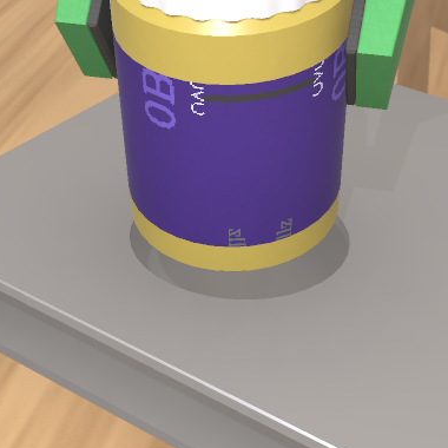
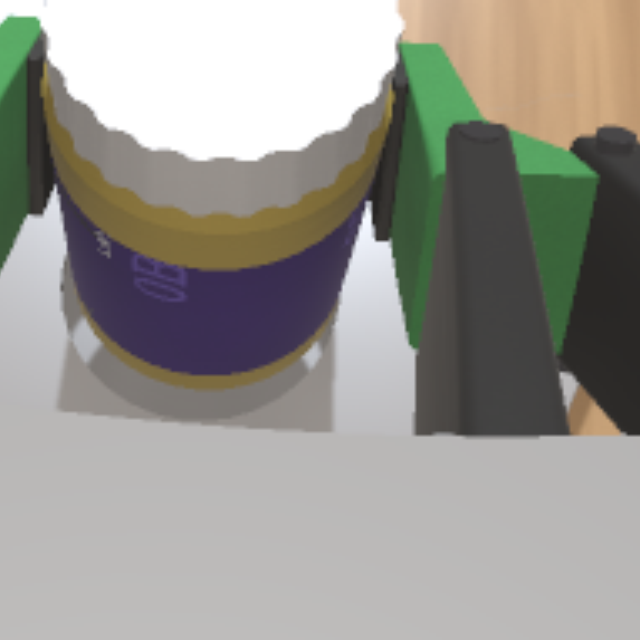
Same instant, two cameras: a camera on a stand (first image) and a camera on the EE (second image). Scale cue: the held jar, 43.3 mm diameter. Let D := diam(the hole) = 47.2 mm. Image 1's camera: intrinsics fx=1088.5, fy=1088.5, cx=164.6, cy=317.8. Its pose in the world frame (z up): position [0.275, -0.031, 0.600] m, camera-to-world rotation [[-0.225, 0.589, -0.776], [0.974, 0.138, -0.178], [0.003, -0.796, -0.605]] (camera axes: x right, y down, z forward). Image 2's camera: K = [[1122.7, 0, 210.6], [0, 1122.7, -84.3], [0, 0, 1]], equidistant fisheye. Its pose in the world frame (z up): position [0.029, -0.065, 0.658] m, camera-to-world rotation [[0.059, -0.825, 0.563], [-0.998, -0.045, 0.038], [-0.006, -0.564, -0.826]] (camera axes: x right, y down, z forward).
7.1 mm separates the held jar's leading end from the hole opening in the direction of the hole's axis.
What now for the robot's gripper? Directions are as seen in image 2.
Tilt the held jar's back end 2 deg left and 9 deg towards the camera, pivoting on its lower end. Then push it straight in.
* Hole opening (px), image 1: [239, 234]
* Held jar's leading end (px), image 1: [234, 206]
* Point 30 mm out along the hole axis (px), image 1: [245, 107]
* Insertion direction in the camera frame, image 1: [0.00, 0.80, 0.60]
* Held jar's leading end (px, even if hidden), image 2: [207, 270]
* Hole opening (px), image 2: [200, 284]
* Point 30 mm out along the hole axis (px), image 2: [197, 229]
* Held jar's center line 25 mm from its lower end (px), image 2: [211, 195]
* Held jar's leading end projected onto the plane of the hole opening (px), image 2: [207, 281]
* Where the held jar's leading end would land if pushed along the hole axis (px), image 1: [233, 235]
